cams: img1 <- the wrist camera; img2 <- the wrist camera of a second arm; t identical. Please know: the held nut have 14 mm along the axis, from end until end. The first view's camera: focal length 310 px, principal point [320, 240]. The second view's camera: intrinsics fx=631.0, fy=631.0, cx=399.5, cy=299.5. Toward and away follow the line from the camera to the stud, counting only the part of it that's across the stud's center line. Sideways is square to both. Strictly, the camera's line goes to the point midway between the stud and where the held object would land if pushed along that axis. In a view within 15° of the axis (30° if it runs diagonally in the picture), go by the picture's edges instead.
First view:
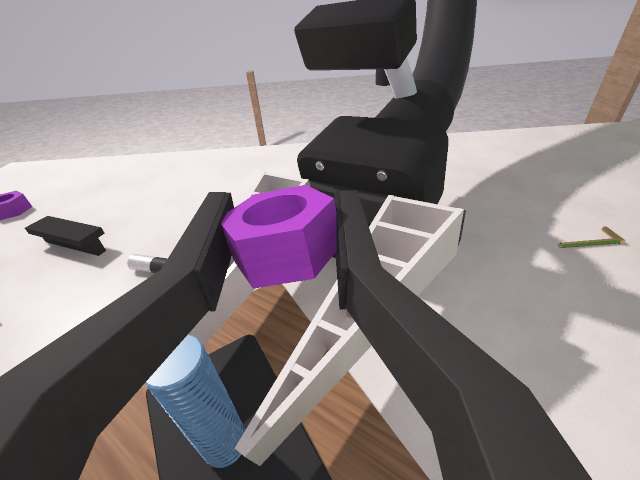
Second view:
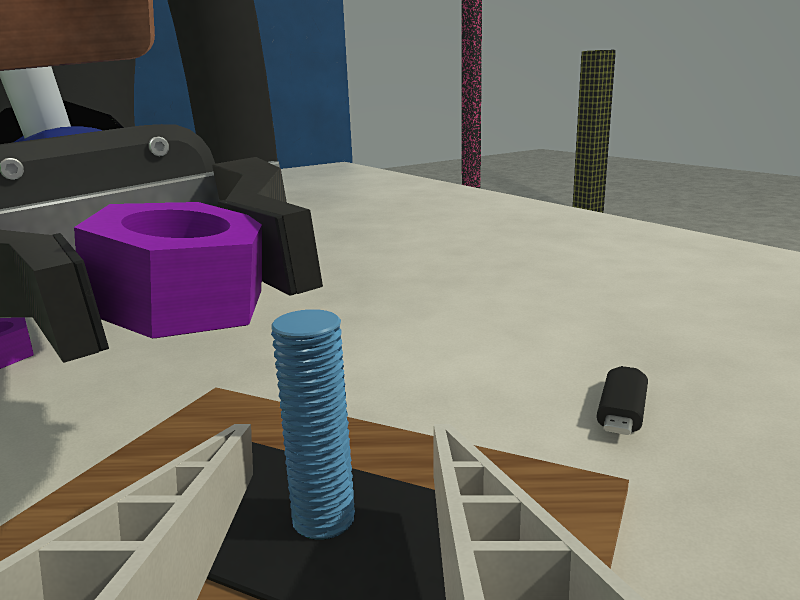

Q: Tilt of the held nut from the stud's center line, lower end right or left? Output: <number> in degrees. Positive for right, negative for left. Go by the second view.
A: -8.3
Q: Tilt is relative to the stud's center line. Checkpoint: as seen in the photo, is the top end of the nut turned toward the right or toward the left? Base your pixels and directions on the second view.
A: right
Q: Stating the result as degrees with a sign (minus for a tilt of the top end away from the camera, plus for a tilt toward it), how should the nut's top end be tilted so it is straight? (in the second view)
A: -3.7°
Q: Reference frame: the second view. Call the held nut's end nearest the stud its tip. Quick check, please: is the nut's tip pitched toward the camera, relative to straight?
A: No
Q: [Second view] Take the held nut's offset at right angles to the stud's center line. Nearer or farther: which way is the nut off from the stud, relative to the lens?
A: Nearer
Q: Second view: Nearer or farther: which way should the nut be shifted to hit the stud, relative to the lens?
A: Farther
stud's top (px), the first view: [172, 358]
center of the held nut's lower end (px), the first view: [287, 254]
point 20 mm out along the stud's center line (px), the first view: [139, 306]
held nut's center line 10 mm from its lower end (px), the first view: [278, 221]
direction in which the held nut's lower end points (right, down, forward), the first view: [0.19, 0.84, 0.51]
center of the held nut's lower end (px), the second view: [177, 301]
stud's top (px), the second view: [305, 320]
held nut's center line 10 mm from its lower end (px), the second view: [177, 244]
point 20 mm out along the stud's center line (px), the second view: [297, 233]
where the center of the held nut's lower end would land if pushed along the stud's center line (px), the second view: [192, 391]
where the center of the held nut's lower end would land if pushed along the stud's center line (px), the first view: [295, 297]
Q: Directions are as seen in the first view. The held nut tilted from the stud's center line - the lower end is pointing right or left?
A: right
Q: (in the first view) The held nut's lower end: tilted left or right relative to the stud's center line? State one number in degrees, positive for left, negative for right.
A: -3.3
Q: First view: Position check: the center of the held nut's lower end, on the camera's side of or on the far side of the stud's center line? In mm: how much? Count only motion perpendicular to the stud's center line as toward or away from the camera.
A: 3.3 mm to the far side
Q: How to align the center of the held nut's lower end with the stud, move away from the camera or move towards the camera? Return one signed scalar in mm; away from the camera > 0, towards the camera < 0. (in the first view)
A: -3.3
